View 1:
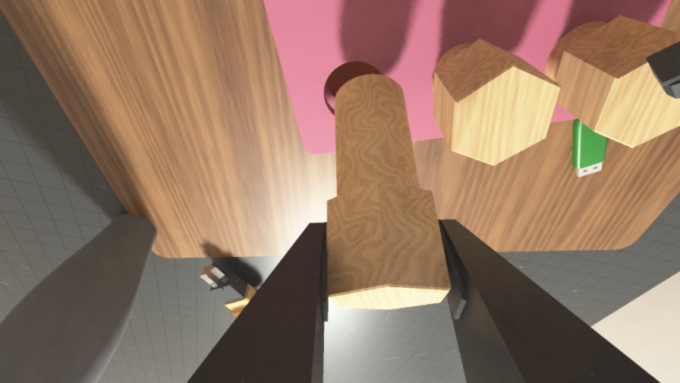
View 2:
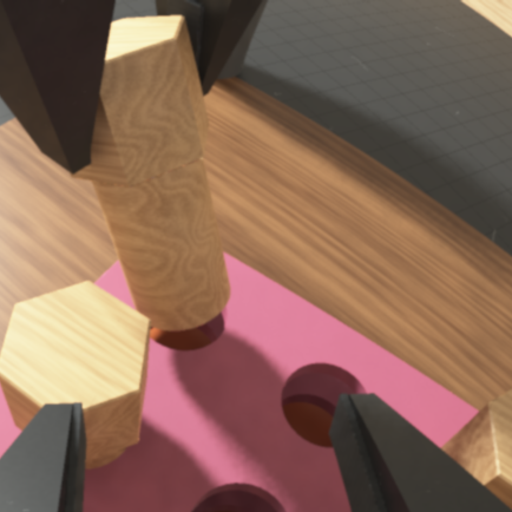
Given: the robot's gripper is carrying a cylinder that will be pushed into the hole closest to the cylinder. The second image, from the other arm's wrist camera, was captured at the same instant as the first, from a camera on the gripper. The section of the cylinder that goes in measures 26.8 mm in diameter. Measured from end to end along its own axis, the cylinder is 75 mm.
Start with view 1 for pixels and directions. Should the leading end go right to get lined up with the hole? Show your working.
Leading end at (368, 98), hole at (355, 93)
Gap along the axis ≈ 12.9 mm
Pushed straight in, it lands at (366, 85)
Its miss has a component of 12.1 px right
Scale that way ≈ 2.37 px/mm
Offset = 12.1 / 2.37 = 5.1 mm
Final answer: no

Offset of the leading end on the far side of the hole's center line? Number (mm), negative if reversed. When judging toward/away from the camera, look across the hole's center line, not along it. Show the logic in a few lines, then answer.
View 1: leading end at (368, 98), hole at (355, 93)
View 2: leading end at (184, 302), hole at (182, 312)
Let g be the gap along the axis, d the offset away from view 1's camera, and s the offset to the right in view 1
s ≈ 5.1 mm
In view 1 it looks 2.4 mm out along the axis: 0.38 g + 0.92 d - 0.04 s = 2.4
In view 2 it looks 2.8 mm out along the axis: 0.58 g + 0.37 d - 0.73 s = 2.8
Solving: g = 12.8 mm, d = -2.5 mm
Final answer: -2.5

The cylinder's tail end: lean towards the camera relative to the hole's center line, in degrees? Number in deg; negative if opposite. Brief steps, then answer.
Leading end at (368, 98)
50 mm back along its center line: (380, 215)
If it were straight, that would be at (382, 175)
The difference has a component of 46.9 px farther from the camera
At about 2.59 px/mm, that's 46.9 / 2.59 = 18.1 mm
Its tail end leans asin(18.1 / 50) = 21° that way, so its leading end points closer to the camera
Final answer: -21
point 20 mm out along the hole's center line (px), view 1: (357, 114)
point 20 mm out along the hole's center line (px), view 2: (188, 270)
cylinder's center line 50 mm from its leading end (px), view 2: (139, 140)
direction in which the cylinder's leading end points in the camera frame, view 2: [0.25, 0.71, 0.66]
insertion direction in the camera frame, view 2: [-0.01, 0.53, 0.85]
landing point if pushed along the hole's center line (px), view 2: (180, 328)

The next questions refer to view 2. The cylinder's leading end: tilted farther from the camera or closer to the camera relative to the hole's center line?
closer

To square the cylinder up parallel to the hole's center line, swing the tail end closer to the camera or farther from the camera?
closer
